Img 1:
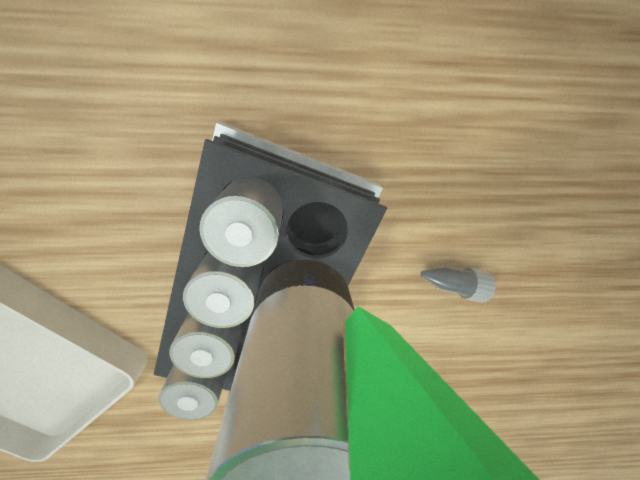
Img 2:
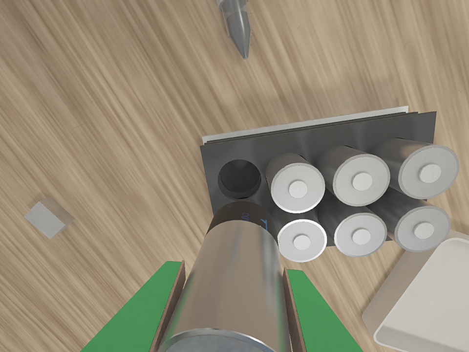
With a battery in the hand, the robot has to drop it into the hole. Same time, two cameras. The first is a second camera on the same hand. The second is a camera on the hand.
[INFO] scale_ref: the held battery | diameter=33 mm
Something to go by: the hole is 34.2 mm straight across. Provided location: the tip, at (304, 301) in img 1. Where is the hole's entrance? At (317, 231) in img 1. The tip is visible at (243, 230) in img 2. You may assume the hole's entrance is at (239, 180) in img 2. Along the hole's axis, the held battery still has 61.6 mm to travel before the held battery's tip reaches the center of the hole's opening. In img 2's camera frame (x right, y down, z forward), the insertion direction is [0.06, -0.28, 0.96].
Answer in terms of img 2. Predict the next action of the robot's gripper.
Swing the battery's rear end 3° to the right and 3° toward the viewer, pivoting on its tip. Move the battery 4.4 mm to the left and 6.2 mm toward the viewer. Then push it straight in.
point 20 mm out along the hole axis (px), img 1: (319, 247)
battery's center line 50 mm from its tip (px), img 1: (304, 440)
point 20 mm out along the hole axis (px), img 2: (238, 189)
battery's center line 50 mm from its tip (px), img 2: (228, 331)
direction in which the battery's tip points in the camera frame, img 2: [0.12, -0.32, 0.94]
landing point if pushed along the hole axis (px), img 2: (244, 188)
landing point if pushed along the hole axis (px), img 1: (303, 232)
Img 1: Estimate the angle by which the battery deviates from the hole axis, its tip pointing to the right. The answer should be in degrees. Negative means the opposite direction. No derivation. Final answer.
0
